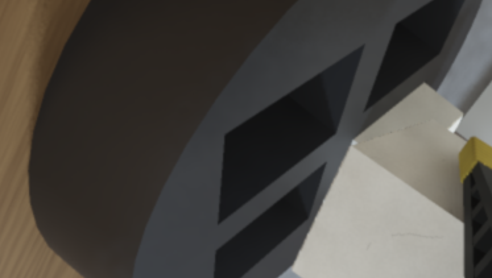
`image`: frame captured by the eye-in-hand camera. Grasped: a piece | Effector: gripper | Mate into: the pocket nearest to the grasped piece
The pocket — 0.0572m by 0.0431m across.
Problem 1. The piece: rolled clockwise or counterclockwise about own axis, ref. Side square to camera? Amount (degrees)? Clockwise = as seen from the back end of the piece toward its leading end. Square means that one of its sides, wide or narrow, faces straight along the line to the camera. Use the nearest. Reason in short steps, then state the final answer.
Across its leading end, its midline runs from (341, 236) to (395, 131)
Square to the camera, that would run from (329, 240) to (404, 133)
So it's rolled about 27° counterclockwise
Answer: Counterclockwise, 27°
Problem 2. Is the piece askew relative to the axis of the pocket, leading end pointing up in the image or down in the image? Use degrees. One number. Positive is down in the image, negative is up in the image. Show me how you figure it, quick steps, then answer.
Leading end at (367, 186)
30 mm back along its center line: (448, 243)
If it were straight, that would be at (445, 249)
The difference has a component of 6.6 px up in the image
At about 3.39 px/mm, that's 6.6 / 3.39 = 1.9 mm
Its back end leans asin(1.9 / 30) = 4° that way, so its leading end points down in the image
Answer: 4
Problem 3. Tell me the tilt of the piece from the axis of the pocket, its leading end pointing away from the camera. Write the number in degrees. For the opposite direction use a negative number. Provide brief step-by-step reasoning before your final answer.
If it were straight, the piece would be seen about 79° from end-on
It's seen about 74° from end-on
Its back end leans 79 - 74 = 5° closer to the camera, so its leading end points farther from the camera
Answer: 5
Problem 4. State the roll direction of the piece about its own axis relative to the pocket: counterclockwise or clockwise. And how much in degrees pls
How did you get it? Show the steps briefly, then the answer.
Across its leading end, its midline runs from (341, 236) to (395, 131)
Matched to the pocket, that would run from (356, 224) to (379, 141)
So it's rolled about 25° clockwise
Answer: Clockwise, 25°
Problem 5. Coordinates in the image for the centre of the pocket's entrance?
(291, 134)
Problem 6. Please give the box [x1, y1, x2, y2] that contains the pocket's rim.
[217, 43, 365, 225]
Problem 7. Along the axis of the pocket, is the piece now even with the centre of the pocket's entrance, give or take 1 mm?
No
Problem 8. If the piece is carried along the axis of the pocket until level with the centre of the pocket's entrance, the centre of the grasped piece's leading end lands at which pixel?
(294, 127)
